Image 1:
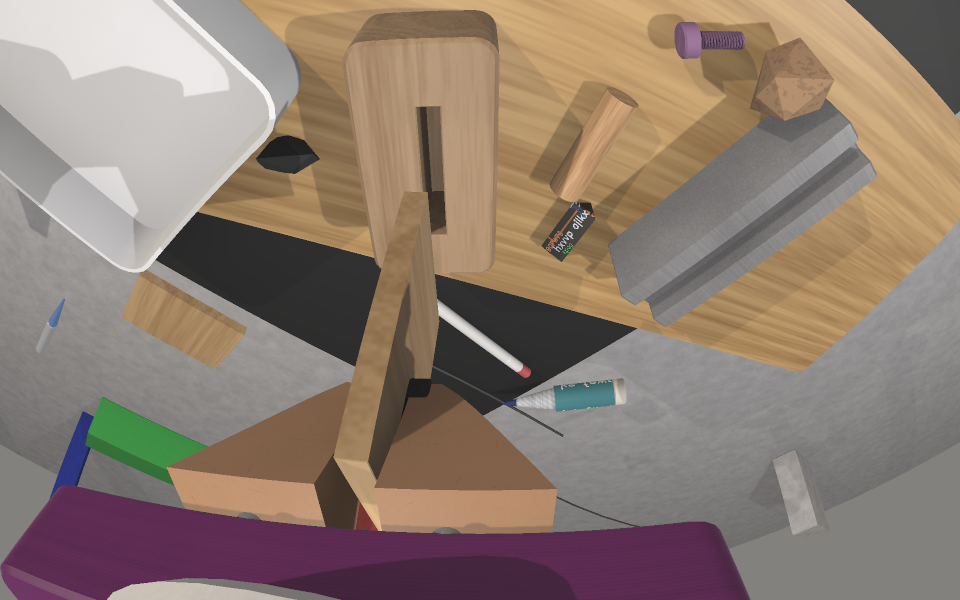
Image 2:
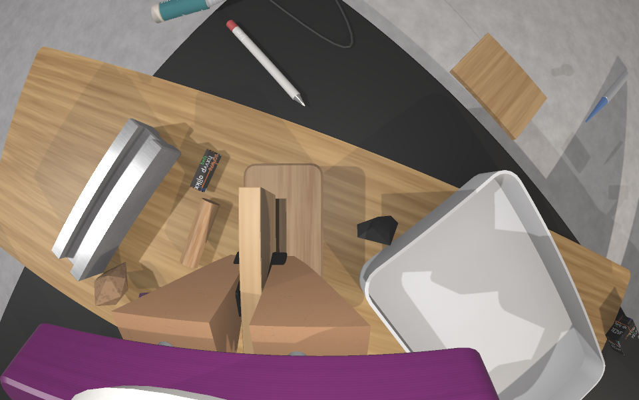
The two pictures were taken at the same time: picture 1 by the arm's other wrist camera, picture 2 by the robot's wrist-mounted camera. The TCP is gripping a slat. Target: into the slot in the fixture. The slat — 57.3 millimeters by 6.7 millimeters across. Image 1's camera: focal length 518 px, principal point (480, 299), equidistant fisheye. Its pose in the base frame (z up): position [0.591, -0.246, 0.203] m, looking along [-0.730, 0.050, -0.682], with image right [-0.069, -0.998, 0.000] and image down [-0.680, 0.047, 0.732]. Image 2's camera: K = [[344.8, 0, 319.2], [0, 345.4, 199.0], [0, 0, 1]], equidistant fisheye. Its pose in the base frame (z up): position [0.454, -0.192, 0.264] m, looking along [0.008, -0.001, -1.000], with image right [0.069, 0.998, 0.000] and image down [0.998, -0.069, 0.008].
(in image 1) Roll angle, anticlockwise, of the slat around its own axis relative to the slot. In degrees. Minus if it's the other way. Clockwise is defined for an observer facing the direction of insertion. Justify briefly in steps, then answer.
Across its leading end, its midline runs from (413, 263) to (434, 264)
Matched to the slot, that would run from (413, 263) to (434, 264)
So it's rolled about 0°
Answer: 0
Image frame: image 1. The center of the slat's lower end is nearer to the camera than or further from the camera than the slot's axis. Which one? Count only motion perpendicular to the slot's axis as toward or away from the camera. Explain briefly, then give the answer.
Leading end at (423, 263), slot at (432, 176)
Gap along the axis ≈ 45.9 mm
Pushed straight in, it lands at (433, 182)
Its miss has a component of 6.1 px further from the camera
Scale that way ≈ 2.14 px/mm
Offset = 6.1 / 2.14 = 2.9 mm
Answer: further
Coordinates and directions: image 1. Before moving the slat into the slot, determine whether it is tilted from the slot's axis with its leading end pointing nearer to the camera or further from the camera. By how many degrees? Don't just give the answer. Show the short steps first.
Leading end at (423, 263)
50 mm back along its center line: (396, 399)
If it were straight, that would be at (409, 397)
The difference has a component of 3.8 px further from the camera
At about 2.02 px/mm, that's 3.8 / 2.02 = 1.9 mm
Its rear end leans asin(1.9 / 50) = 2° that way, so its leading end points nearer to the camera
Answer: nearer, 2°
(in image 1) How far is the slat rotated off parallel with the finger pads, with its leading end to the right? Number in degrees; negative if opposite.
4
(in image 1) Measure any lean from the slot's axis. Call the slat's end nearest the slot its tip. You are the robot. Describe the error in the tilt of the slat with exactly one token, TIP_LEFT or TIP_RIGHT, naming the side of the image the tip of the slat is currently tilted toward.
TIP_RIGHT
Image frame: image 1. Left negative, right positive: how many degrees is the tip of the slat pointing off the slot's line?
4°
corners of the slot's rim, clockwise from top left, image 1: (416, 107), (439, 107), (446, 235), (426, 235)
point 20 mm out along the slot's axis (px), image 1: (428, 207)
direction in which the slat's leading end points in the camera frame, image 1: [0.07, -0.75, 0.66]
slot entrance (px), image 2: (279, 243)
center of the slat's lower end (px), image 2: (269, 249)
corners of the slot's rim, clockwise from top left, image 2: (273, 198), (285, 198), (286, 286), (274, 285)
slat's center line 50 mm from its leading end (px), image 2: (260, 265)
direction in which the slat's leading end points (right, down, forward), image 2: [-0.07, 0.02, 1.00]
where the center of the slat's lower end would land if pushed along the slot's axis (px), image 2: (279, 238)
